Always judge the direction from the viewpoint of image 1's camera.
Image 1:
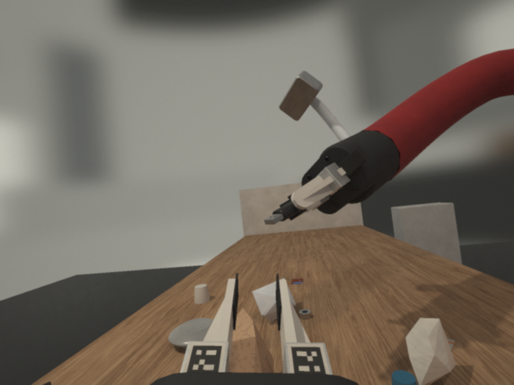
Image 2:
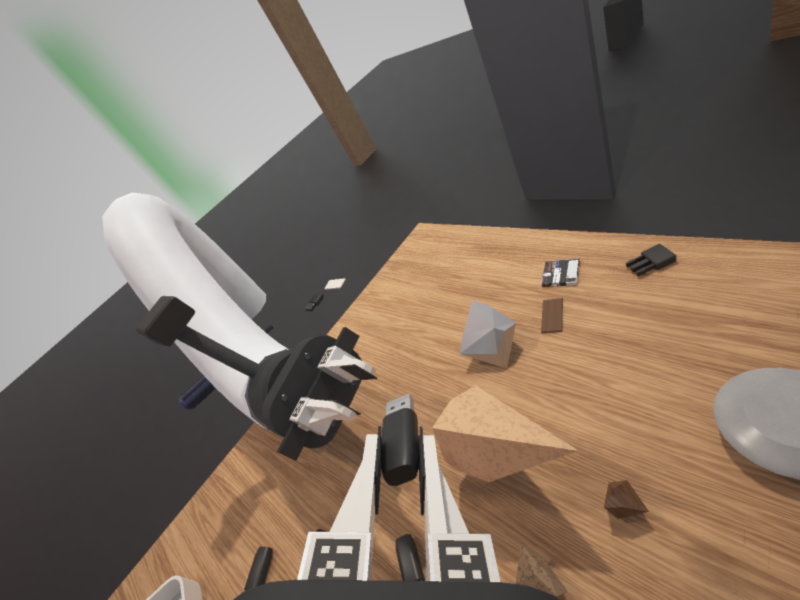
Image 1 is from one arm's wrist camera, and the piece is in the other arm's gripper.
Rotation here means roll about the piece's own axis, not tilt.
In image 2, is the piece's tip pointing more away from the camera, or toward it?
Away

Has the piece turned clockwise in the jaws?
Yes

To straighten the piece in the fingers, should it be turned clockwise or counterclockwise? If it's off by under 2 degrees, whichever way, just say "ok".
Counterclockwise
